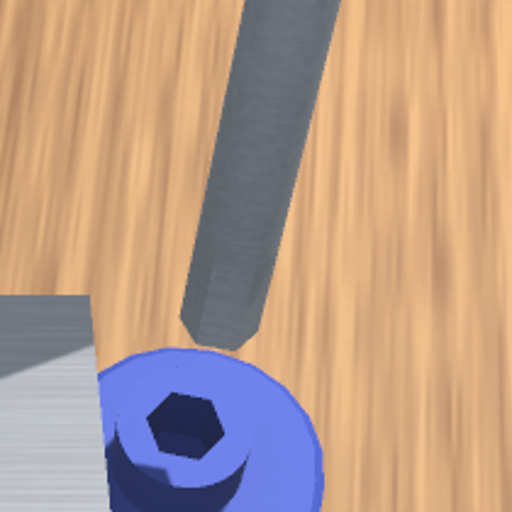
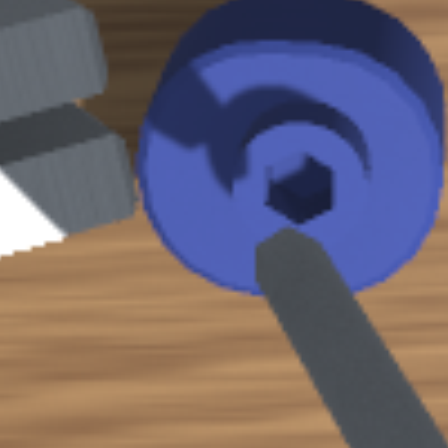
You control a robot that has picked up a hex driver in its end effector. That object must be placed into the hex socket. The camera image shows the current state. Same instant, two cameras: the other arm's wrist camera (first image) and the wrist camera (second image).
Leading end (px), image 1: (217, 327)
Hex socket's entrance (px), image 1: (185, 425)
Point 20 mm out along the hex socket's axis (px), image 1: (212, 312)
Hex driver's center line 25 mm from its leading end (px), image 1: (273, 82)
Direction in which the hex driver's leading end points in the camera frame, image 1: [-0.07, 0.71, 0.70]
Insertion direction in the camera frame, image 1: [0.00, 0.50, 0.86]
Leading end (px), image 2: (286, 259)
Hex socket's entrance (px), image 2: (299, 187)
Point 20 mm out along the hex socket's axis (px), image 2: (285, 260)
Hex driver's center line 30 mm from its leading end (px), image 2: (364, 389)
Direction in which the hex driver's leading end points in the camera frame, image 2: [-0.26, -0.44, 0.86]
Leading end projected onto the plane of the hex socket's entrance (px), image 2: (299, 195)
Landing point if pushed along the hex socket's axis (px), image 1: (193, 427)
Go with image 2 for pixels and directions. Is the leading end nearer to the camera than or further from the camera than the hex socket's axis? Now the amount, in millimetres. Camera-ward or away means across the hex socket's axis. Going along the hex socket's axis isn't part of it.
Further, 1 mm
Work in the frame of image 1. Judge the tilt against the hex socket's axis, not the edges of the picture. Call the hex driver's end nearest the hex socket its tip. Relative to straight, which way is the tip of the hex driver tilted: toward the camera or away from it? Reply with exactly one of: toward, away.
toward
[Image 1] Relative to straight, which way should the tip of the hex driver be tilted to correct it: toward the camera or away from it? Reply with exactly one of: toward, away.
away
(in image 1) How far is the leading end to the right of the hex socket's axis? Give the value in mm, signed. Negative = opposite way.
+1
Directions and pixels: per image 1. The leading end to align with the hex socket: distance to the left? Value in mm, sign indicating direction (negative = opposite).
+1
